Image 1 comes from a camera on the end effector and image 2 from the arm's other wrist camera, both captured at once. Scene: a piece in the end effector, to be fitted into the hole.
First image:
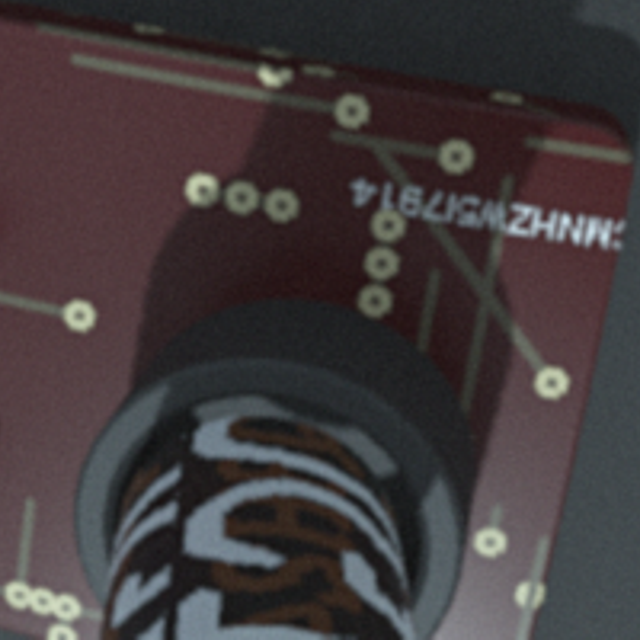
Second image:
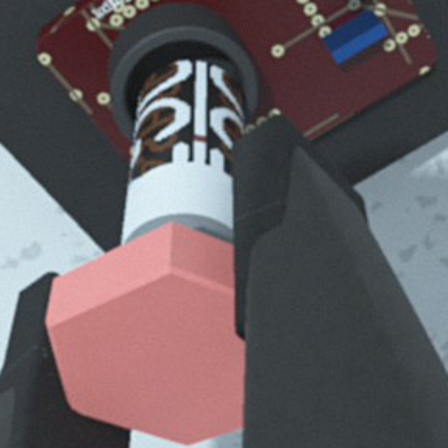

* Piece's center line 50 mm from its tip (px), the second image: [180, 355]
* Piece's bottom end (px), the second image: [190, 104]
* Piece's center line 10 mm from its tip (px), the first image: [257, 620]
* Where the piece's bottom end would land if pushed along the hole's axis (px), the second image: [189, 100]
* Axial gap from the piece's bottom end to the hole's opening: 1.6 mm
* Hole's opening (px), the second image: [185, 97]
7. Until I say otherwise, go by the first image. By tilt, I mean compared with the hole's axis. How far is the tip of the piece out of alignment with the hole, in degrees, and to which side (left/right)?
9.7 degrees, left
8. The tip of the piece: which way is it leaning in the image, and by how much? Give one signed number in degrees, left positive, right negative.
9.7°
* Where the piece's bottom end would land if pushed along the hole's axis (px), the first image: [261, 528]
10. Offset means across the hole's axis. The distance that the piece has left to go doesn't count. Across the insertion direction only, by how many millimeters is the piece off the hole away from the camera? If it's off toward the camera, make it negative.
-0.9 mm
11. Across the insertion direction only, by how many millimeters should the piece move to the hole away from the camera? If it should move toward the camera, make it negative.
+0.9 mm
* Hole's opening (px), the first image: [263, 542]
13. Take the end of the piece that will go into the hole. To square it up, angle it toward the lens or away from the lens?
Toward the lens
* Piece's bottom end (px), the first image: [256, 539]
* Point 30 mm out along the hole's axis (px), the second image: [209, 198]
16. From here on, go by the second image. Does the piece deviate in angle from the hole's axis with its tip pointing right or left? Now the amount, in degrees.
Right, 8.9°
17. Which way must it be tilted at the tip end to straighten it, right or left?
left
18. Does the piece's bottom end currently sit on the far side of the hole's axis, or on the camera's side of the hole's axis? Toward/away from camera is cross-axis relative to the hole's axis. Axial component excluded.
Far side
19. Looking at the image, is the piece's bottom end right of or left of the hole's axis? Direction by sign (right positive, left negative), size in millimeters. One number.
0.6
